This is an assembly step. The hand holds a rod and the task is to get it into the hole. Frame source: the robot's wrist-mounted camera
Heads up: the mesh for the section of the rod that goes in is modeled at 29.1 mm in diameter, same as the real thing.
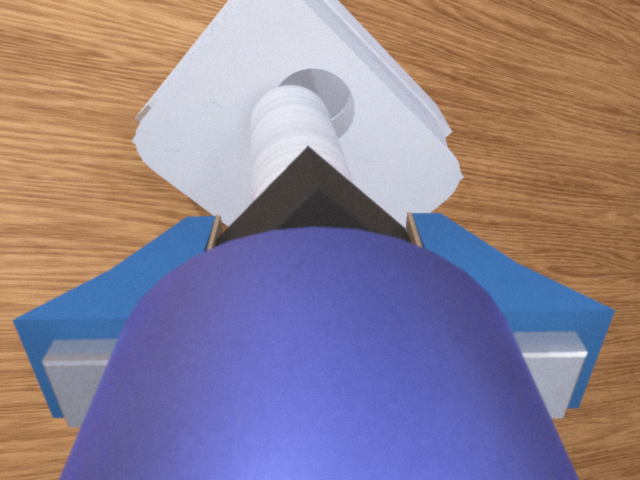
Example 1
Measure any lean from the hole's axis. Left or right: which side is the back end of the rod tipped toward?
Right

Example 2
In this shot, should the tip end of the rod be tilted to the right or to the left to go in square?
It should be tilted to the right.

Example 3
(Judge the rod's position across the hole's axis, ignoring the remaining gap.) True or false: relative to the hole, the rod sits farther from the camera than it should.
True

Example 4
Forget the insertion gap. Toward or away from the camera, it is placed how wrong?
Too far away from the camera

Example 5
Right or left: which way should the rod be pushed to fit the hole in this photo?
It should be pushed to the right.

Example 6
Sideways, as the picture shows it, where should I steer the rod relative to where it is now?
Further right

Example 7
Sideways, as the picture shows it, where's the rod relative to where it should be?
Too far left
